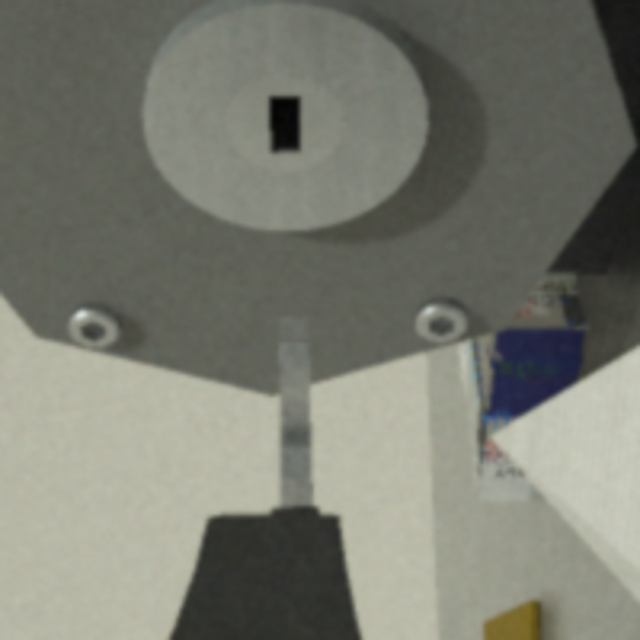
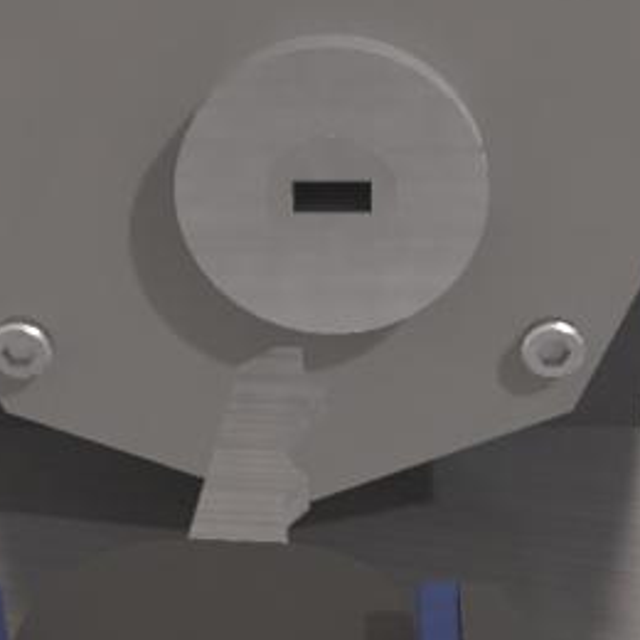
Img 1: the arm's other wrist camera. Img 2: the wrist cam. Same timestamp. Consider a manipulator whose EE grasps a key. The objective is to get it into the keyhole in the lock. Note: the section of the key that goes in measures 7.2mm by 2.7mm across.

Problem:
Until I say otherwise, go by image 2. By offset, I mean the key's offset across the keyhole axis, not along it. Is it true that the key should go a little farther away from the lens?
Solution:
No
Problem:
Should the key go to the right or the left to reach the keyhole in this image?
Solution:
The right
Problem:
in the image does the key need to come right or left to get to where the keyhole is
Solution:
right
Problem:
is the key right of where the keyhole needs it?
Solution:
no
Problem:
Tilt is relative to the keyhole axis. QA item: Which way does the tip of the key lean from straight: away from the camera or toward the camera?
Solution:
The tip leans 2° toward the camera.
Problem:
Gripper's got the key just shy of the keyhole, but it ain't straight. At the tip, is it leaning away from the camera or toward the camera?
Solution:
Toward
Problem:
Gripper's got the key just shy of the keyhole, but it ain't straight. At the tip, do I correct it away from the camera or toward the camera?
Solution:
Away
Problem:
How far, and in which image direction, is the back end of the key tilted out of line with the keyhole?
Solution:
4° to the left
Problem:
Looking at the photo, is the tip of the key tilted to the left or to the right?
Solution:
To the right.
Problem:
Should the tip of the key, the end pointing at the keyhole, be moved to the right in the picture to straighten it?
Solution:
No
